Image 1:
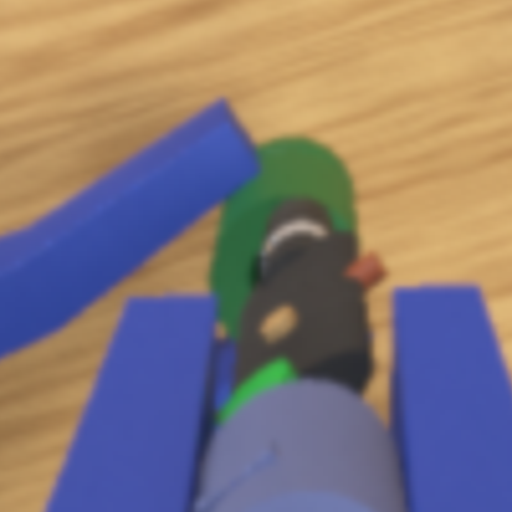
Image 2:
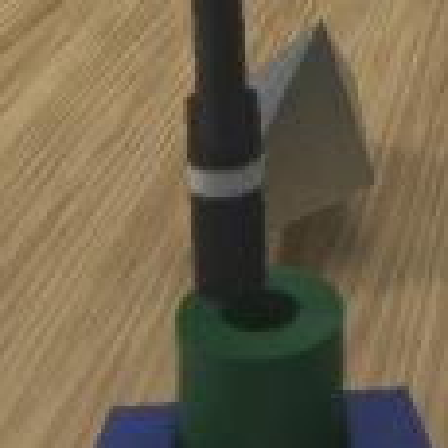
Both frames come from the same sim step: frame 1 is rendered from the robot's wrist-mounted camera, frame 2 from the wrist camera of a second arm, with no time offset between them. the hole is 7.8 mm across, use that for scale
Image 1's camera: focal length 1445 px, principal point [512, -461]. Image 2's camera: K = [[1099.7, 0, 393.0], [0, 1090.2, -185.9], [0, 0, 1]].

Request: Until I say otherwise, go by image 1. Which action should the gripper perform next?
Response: Tilt the gripped piece's tail end 3° away from the camera, pivoting on its tip. Move the gripped piece 1.3 mm left and 4.8 mm away from the camera. Then slide it straight in.
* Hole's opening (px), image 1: [285, 275]
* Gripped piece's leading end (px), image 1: [299, 231]
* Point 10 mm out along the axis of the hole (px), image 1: [283, 311]
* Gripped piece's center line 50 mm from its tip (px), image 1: [299, 417]
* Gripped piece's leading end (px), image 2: [231, 283]
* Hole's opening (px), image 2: [260, 309]
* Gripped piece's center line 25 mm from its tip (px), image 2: [219, 49]
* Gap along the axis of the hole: 0.7 mm
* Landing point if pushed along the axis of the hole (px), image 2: [231, 290]
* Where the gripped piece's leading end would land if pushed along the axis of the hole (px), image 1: [299, 229]
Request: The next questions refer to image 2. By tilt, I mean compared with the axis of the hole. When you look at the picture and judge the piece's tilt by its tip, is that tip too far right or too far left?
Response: The tip is too far right.
